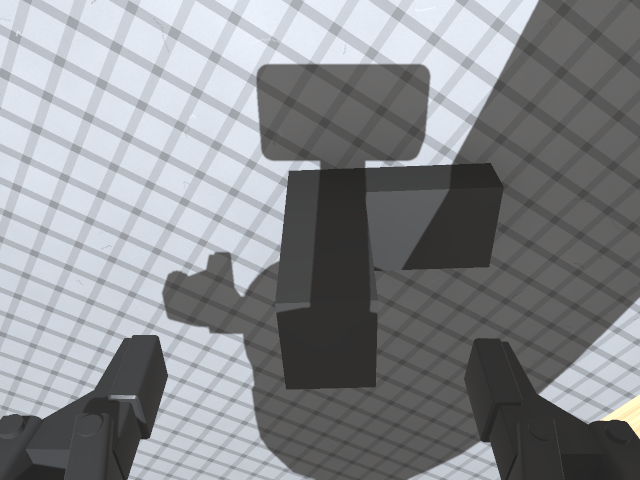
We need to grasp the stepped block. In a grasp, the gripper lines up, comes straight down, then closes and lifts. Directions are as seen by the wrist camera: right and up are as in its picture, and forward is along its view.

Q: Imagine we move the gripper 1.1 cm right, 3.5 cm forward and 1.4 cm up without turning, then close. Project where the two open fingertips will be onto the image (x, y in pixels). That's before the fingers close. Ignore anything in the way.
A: (232, 284) and (470, 287)

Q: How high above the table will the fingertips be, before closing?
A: 5.1 cm

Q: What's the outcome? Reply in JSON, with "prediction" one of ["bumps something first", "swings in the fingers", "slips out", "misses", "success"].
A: {"prediction": "success"}

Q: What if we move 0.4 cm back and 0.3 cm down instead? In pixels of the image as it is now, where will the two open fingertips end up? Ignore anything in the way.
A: (158, 373) and (473, 376)

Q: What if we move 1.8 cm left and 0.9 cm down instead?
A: (89, 394) and (394, 397)

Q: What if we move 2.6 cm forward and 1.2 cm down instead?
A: (190, 376) and (443, 378)

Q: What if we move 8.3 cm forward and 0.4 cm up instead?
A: (225, 300) and (410, 302)
